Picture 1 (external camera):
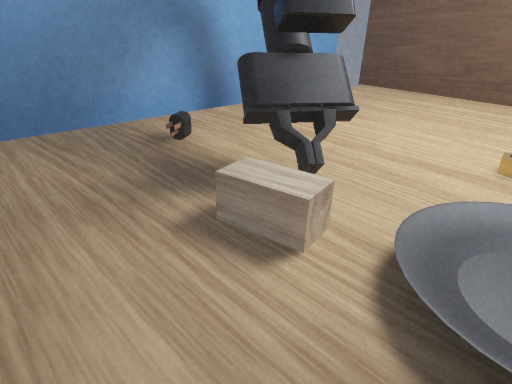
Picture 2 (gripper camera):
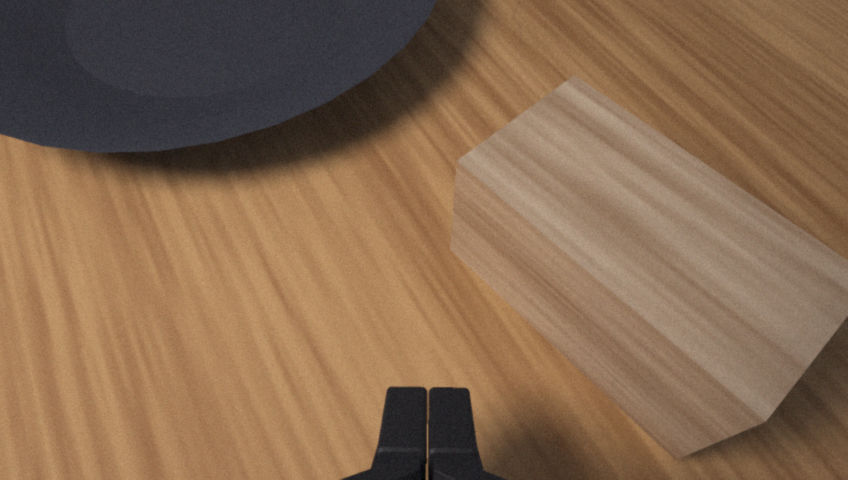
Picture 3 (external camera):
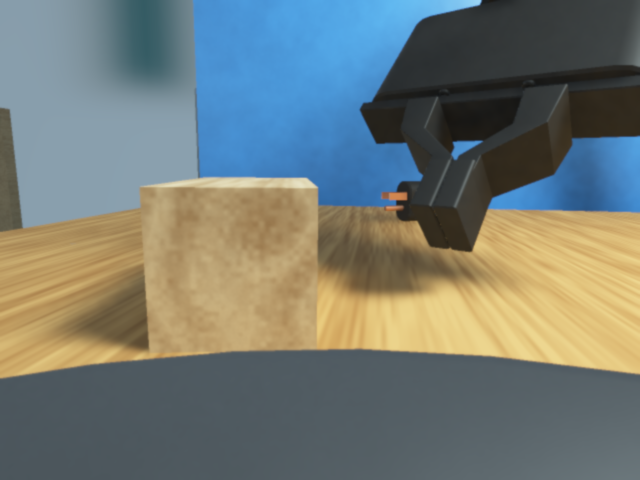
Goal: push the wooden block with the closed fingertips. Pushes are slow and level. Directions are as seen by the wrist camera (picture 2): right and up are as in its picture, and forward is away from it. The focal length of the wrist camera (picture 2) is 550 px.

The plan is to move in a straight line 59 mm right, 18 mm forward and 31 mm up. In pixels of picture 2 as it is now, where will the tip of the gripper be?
[664, 293]

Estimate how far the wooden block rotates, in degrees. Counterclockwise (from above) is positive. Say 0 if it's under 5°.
34

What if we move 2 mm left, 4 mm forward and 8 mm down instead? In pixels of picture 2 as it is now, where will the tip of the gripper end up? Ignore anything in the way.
[419, 471]
